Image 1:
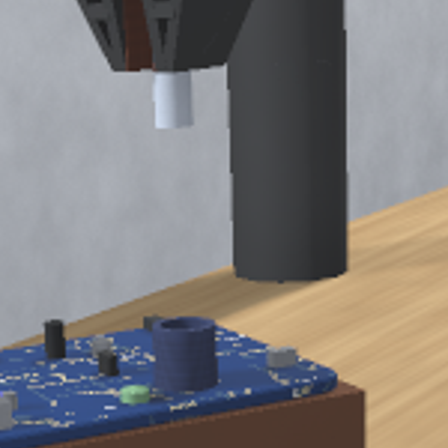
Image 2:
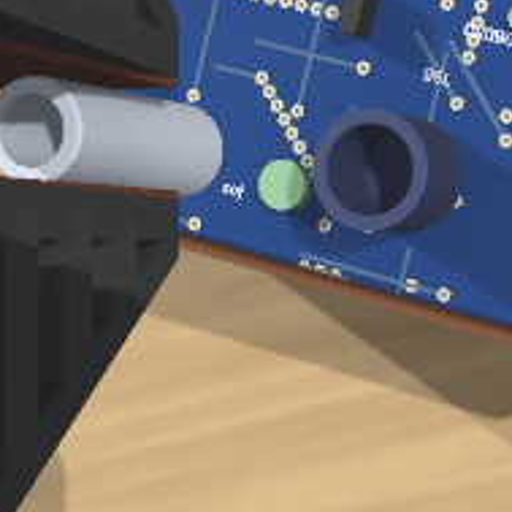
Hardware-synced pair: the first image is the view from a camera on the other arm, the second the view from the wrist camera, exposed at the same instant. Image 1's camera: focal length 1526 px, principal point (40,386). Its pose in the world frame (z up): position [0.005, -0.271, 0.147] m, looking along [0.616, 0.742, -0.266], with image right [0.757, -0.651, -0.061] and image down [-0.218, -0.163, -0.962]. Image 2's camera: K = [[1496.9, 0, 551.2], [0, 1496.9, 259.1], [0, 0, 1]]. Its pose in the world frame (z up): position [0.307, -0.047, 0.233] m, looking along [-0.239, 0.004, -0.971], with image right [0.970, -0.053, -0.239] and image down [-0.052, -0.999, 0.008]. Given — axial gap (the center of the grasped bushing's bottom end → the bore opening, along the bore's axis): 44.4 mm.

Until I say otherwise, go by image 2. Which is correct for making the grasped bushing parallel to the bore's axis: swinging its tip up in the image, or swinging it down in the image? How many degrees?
0.1° up
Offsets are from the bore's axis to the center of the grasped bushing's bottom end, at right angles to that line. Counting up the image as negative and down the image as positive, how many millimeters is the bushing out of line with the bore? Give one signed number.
+1 mm
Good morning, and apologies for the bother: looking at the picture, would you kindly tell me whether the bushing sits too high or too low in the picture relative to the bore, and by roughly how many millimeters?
Too low, by 1 mm
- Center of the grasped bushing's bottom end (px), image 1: (174,126)
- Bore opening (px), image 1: (183,324)
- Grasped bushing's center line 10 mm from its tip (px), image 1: (172,79)
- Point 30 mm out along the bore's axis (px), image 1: (179,191)
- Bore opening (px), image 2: (369,169)
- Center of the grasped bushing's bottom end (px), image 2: (180,150)
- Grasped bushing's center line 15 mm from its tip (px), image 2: (88,138)
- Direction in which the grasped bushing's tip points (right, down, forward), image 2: [0.25, -0.01, 0.97]
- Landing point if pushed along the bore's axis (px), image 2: (361,173)
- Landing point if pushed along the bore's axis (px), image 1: (182,325)
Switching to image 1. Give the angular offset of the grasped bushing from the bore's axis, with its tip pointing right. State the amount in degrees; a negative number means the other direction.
0.4
